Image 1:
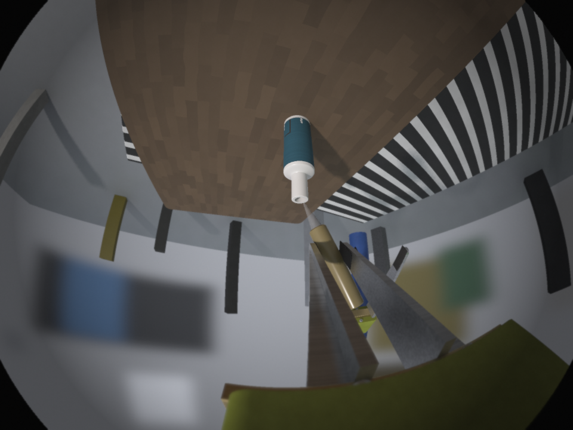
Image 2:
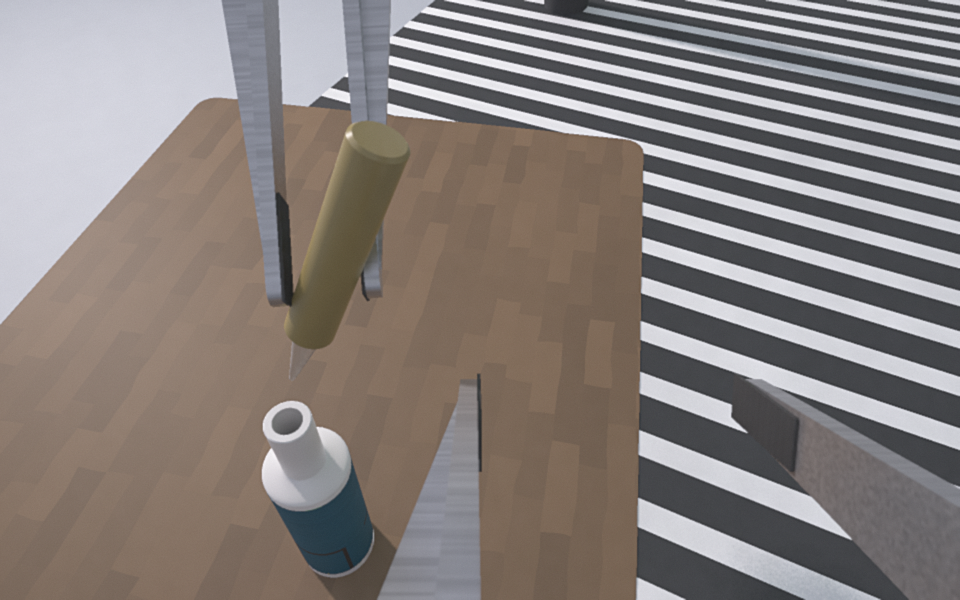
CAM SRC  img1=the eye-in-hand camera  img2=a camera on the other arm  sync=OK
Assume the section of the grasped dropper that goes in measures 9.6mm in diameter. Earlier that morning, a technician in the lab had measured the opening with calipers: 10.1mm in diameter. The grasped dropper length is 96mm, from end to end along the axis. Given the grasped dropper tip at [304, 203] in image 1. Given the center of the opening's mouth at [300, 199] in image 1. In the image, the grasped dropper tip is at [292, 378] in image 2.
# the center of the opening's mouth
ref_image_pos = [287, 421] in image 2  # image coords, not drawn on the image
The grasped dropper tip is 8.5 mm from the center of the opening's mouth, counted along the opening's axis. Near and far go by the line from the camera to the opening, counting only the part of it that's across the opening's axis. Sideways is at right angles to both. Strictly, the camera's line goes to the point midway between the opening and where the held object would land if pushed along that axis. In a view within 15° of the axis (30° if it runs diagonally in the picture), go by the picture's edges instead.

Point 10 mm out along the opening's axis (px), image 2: [280, 404]
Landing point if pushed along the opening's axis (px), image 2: [297, 392]
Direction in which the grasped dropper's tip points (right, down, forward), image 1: [-0.40, -0.85, 0.35]
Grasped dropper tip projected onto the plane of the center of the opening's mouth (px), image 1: [303, 194]
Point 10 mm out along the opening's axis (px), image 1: [300, 209]

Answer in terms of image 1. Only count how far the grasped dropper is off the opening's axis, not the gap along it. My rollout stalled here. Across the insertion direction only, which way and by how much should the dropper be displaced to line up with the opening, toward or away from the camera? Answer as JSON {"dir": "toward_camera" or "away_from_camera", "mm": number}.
{"dir": "away_from_camera", "mm": 10.3}

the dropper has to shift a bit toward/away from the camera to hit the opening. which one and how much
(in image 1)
away, 10.3 mm
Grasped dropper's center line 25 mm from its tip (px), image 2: [309, 330]
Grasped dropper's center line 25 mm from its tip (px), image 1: [317, 228]
